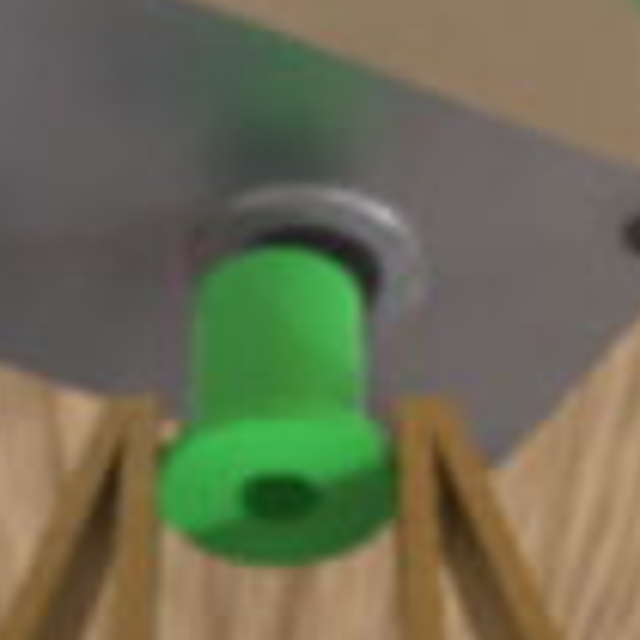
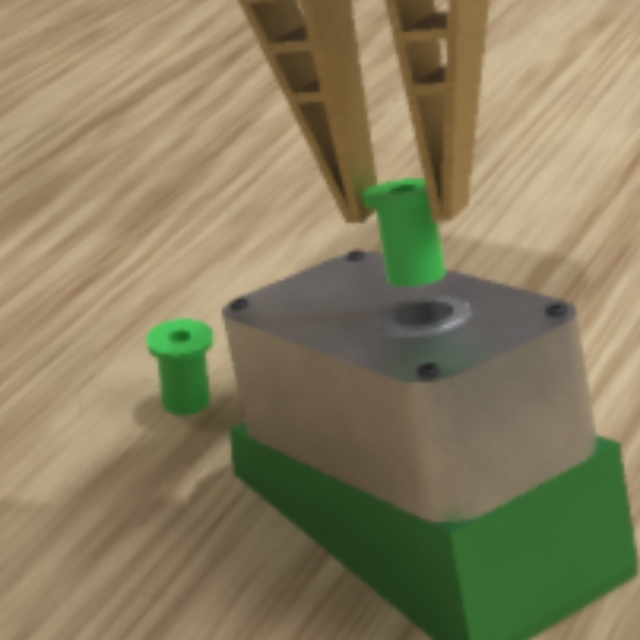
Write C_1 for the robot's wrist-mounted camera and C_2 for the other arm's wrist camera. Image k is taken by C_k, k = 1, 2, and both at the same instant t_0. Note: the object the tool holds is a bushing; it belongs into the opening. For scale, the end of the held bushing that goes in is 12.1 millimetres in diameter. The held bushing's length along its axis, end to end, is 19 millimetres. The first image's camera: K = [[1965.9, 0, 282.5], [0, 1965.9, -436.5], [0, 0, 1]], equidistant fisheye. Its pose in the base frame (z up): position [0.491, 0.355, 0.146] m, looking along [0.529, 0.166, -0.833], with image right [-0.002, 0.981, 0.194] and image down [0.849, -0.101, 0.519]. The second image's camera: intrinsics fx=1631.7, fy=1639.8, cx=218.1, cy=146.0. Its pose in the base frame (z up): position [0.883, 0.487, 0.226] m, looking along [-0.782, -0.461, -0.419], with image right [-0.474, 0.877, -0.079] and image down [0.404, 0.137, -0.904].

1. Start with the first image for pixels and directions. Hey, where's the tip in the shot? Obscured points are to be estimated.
(278, 307)
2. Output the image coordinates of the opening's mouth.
(302, 279)
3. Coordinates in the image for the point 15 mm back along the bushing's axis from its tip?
(278, 456)
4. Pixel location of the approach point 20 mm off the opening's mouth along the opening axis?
(304, 479)
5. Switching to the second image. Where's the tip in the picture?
(416, 277)
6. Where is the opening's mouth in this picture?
(422, 313)
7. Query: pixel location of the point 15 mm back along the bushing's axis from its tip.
(405, 206)
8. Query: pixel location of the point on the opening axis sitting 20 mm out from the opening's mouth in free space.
(405, 221)
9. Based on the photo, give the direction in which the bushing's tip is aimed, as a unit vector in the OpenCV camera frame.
[0.17, 0.97, 0.20]
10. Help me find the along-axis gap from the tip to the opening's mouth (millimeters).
6 mm
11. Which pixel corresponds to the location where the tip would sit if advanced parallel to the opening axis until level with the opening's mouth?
(421, 306)
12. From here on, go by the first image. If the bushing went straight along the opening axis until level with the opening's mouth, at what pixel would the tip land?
(278, 246)
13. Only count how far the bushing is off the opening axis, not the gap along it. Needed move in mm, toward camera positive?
-4 mm
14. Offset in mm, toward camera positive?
4 mm
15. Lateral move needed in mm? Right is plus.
2 mm
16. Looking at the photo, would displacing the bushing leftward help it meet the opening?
No
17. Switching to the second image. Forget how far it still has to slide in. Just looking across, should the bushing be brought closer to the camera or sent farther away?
closer
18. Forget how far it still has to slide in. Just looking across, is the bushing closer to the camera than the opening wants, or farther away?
farther away
